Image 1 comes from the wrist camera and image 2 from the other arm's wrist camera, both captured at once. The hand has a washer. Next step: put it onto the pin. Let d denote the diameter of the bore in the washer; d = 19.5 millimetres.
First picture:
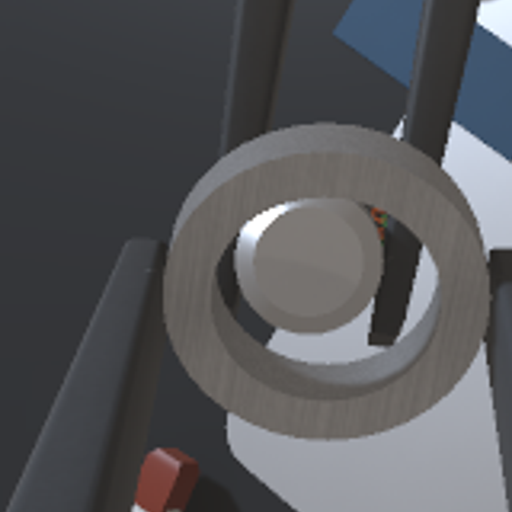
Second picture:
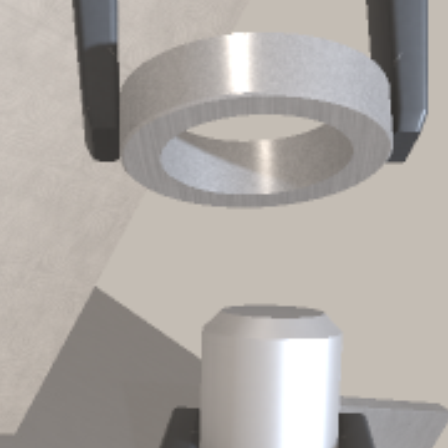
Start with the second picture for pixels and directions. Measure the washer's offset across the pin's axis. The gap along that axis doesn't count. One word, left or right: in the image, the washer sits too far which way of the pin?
left

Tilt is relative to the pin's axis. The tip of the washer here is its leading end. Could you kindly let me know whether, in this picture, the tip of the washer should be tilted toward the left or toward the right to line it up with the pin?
The tip should be tilted toward the left.

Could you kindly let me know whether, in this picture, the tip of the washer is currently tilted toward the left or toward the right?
The tip is tilted toward the right.

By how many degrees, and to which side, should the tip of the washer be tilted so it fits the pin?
4.4° to the left

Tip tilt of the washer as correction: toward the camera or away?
As correction, the tip should be tilted 24.3° away from the camera.
